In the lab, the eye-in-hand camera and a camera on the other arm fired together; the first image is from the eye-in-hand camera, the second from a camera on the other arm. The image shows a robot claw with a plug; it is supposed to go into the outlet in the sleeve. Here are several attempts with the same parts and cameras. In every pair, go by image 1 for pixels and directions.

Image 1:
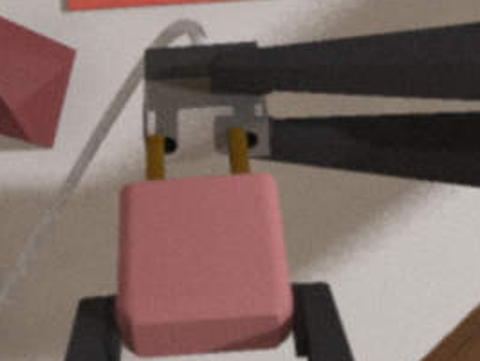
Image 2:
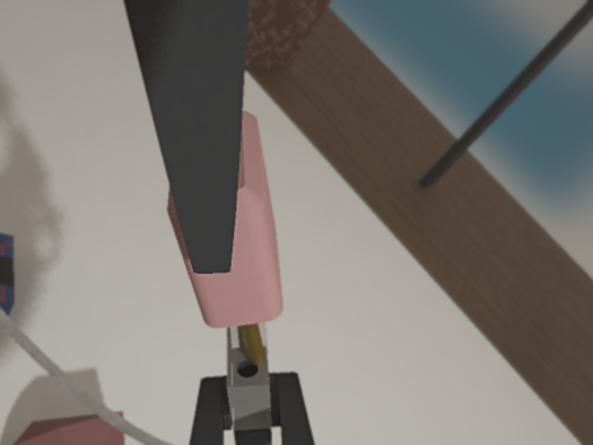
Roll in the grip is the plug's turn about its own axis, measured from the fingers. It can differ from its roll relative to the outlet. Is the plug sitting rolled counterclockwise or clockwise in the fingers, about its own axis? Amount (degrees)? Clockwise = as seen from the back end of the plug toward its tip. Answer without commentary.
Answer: 0 degrees
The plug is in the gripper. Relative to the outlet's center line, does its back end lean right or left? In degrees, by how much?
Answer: 0 degrees
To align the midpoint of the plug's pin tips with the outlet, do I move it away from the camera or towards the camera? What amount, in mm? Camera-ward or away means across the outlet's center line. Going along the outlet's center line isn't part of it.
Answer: 2 mm away
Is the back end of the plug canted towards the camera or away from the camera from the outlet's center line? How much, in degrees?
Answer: 6 degrees away
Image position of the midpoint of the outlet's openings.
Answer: (206, 143)

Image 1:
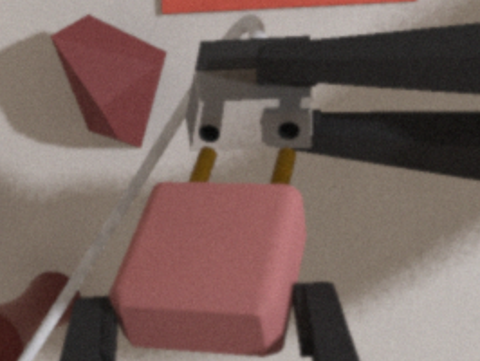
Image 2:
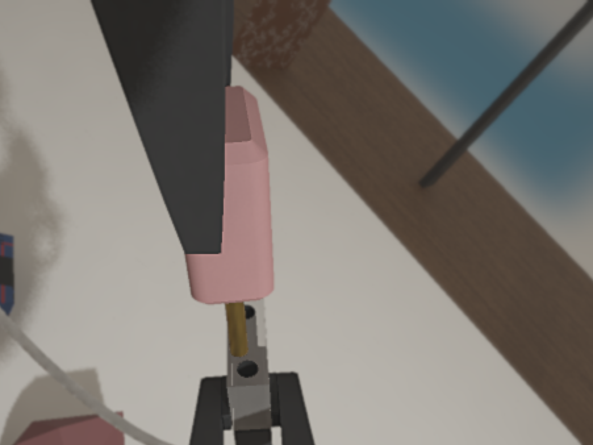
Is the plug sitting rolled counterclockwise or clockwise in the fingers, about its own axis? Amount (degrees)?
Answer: 6 degrees counterclockwise
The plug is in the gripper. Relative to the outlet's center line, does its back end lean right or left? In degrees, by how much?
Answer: 7 degrees left
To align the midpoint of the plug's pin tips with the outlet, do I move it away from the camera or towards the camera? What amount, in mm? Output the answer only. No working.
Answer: 2 mm towards
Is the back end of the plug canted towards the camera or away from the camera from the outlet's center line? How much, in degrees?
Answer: 2 degrees away
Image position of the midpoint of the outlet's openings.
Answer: (248, 132)

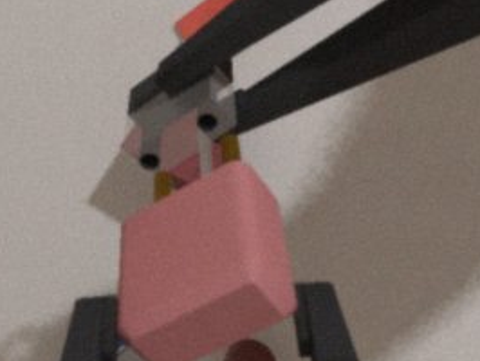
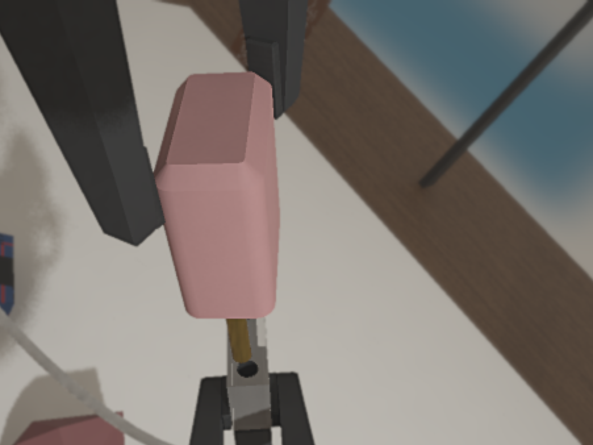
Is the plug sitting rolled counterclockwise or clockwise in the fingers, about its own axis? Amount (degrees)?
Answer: 29 degrees counterclockwise
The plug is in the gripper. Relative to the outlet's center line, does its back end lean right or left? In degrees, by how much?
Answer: 2 degrees right
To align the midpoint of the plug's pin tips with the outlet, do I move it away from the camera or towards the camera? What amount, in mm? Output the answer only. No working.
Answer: 4 mm away
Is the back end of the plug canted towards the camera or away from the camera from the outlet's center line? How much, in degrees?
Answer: 1 degree away
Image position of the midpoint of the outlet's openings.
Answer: (177, 142)

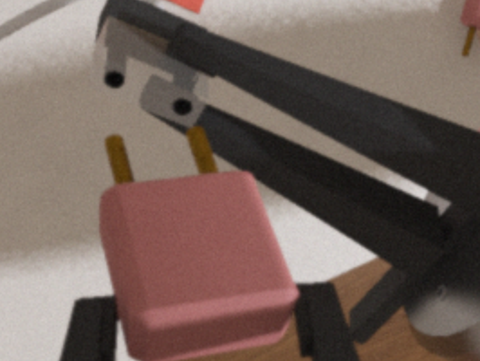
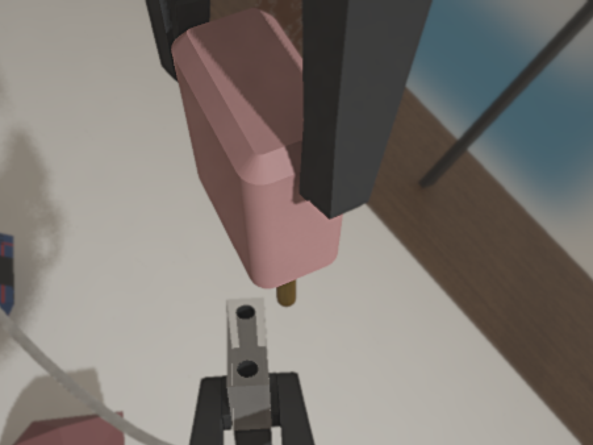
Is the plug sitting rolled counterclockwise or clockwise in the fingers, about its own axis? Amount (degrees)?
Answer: 10 degrees clockwise
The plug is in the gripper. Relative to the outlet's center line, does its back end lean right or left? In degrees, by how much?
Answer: 15 degrees right
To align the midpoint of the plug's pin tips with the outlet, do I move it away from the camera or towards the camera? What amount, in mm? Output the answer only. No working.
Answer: 6 mm away
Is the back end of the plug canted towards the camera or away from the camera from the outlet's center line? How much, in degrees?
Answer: 7 degrees away
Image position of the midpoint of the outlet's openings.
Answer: (148, 93)

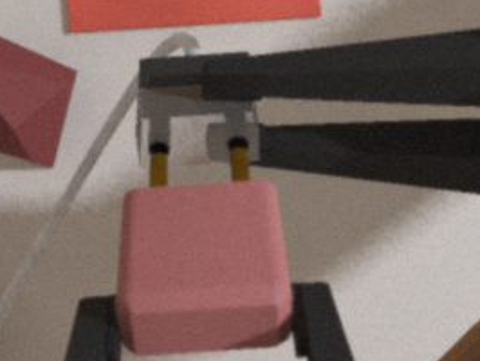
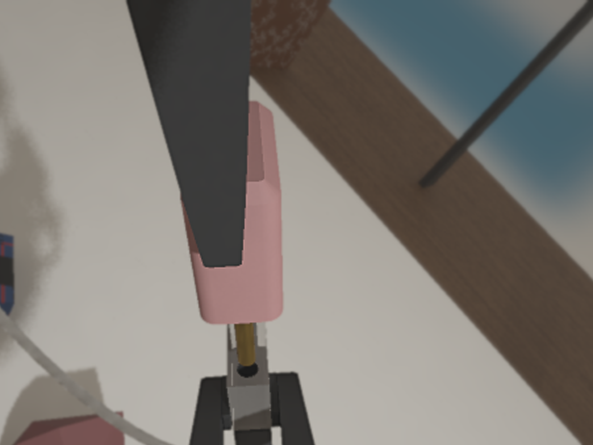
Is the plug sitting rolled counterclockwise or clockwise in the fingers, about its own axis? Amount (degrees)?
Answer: 0 degrees
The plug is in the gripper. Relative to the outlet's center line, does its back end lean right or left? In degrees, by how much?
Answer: 0 degrees
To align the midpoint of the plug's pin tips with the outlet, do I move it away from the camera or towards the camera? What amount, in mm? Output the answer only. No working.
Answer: 0 mm
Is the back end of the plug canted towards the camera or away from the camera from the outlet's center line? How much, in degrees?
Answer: 0 degrees
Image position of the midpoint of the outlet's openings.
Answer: (198, 147)

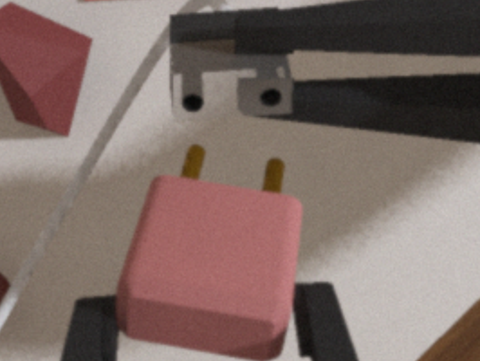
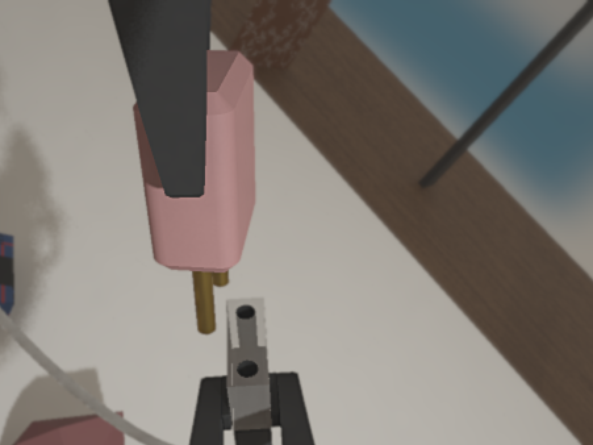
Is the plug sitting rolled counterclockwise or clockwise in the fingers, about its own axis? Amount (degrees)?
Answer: 9 degrees clockwise
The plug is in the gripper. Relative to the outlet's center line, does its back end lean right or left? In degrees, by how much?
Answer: 11 degrees left
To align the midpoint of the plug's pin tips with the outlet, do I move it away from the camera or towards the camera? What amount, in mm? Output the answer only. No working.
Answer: 7 mm towards
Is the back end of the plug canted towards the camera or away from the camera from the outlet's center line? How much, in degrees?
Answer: 2 degrees towards
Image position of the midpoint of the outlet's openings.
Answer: (231, 100)
